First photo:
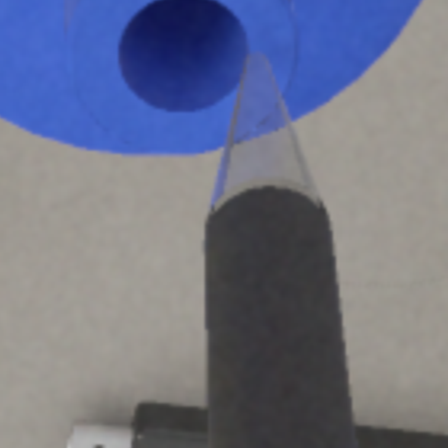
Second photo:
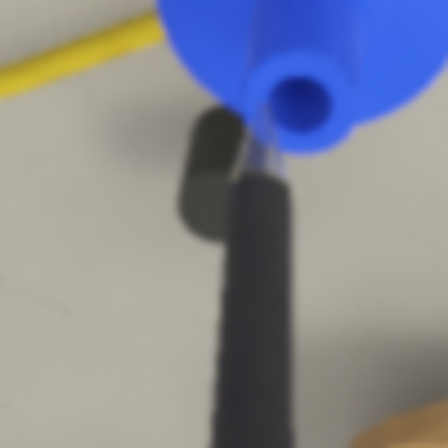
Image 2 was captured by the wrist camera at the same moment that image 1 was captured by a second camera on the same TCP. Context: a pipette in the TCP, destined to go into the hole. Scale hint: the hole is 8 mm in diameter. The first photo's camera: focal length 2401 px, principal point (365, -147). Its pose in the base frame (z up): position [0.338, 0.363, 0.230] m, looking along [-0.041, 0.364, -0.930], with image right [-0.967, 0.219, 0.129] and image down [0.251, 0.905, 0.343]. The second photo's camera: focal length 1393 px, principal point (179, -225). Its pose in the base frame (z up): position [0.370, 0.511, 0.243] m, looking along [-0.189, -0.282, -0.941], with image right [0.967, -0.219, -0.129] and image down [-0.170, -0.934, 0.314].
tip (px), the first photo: (256, 61)
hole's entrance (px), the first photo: (183, 53)
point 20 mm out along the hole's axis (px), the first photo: (205, 212)
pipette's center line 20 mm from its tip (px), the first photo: (268, 241)
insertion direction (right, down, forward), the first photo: [-0.13, -0.34, 0.93]
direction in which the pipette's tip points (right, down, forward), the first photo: [-0.07, -0.39, 0.92]
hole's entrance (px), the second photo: (299, 104)
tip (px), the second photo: (262, 106)
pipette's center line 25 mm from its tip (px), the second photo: (258, 228)
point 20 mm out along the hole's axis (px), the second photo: (290, 206)
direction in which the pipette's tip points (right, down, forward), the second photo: [0.07, -0.27, 0.96]
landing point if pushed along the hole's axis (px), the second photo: (263, 100)
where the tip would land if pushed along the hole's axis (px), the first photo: (254, 52)
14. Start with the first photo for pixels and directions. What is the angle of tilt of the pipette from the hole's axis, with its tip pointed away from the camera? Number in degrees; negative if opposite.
-3
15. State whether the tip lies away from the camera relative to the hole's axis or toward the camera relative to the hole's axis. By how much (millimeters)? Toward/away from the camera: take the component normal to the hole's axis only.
away, 0.8 mm
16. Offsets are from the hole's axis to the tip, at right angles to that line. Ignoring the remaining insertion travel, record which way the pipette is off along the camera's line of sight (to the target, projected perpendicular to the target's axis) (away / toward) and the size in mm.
Away, 0.8 mm
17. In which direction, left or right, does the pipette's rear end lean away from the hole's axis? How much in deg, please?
left, 4°
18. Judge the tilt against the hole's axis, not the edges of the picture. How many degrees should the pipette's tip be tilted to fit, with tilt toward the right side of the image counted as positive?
-4°
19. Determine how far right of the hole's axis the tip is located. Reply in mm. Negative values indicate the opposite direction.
4.2
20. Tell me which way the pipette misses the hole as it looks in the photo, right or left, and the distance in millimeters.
Right, 4.2 millimeters
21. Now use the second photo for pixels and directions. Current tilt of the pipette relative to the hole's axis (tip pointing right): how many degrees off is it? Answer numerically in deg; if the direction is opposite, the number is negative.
-3
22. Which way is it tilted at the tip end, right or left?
left
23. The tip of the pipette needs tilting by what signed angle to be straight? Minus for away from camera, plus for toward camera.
+3°
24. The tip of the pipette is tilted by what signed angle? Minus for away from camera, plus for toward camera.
-3°
